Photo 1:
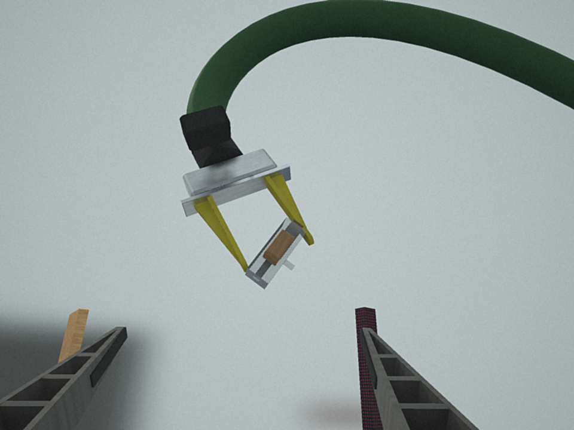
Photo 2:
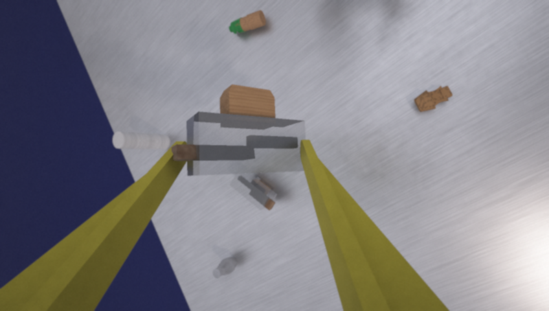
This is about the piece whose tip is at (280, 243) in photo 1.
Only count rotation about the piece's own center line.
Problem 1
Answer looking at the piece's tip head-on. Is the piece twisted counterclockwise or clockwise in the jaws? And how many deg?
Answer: Counterclockwise, 30.1°

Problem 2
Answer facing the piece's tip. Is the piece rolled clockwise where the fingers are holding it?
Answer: No

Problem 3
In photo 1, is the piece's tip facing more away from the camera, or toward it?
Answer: Toward

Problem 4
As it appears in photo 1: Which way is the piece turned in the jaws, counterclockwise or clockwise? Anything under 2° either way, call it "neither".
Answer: Counterclockwise

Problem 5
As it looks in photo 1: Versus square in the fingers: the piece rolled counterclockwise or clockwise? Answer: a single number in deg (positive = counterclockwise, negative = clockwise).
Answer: 30.1
